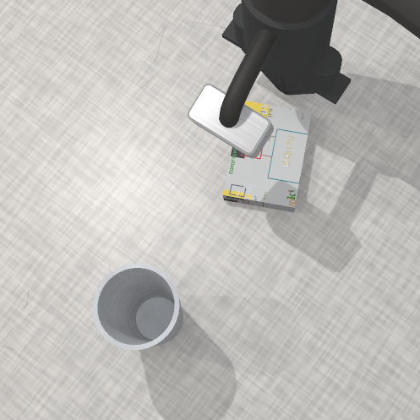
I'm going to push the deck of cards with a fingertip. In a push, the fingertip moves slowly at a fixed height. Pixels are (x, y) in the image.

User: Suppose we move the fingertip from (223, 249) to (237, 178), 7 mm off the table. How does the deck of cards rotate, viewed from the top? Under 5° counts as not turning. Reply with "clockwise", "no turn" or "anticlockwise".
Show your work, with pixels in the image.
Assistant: In the image, it goes mostly up.
The center of mass is at (267, 156).
The push's line passes left of the center of mass.
Pushing up, left of the center of mass, turns it clockwise.
Answer: clockwise
